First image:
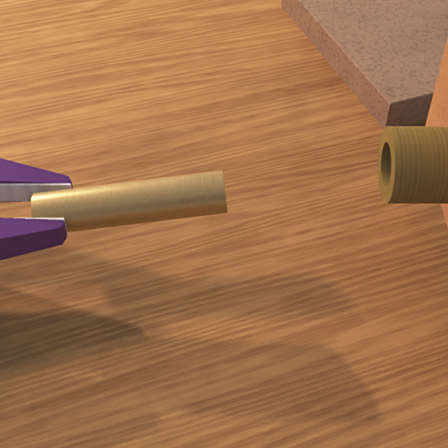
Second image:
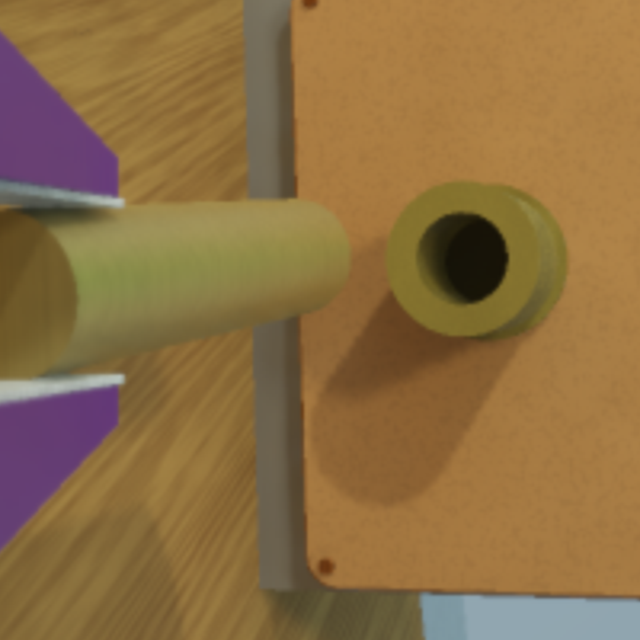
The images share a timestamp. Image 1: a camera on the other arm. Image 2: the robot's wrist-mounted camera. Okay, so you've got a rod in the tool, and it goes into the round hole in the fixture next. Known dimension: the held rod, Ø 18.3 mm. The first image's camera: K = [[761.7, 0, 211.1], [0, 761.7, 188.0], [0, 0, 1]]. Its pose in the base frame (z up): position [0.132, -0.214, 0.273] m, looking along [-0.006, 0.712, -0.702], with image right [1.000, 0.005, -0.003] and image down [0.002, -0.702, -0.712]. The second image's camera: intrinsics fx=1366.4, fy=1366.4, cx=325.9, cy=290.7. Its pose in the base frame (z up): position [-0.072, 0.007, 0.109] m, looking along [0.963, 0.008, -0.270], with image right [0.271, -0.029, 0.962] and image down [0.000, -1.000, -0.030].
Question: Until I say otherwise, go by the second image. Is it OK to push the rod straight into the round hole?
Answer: No. Swing the rod's tail end 6 deg right and 4 deg up in the image, pivoting on its tip. Move the rod 14.8 mm right and 1.1 mm up in the image. Then guide it straight in.
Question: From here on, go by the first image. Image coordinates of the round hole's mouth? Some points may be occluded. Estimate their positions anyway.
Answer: (386, 165)
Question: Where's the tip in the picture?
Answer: (225, 191)
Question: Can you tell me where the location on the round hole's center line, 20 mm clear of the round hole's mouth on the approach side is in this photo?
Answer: (337, 164)
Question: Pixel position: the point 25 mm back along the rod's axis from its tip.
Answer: (166, 198)
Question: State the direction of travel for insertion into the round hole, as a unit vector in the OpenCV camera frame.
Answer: [1.00, 0.00, -0.01]
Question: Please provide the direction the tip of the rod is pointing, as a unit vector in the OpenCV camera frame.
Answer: [0.99, -0.12, -0.02]
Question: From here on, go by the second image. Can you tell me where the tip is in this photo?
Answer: (297, 256)
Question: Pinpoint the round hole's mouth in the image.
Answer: (461, 258)
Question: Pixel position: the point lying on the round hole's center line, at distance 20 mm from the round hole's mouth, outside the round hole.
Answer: (443, 256)
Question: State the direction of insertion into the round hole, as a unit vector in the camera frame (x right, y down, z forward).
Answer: [0.27, 0.00, 0.96]
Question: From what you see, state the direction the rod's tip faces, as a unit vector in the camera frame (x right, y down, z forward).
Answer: [0.36, -0.08, 0.93]
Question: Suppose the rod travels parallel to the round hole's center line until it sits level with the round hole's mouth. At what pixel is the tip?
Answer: (390, 264)
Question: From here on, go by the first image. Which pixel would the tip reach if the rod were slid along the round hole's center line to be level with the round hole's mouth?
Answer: (380, 191)
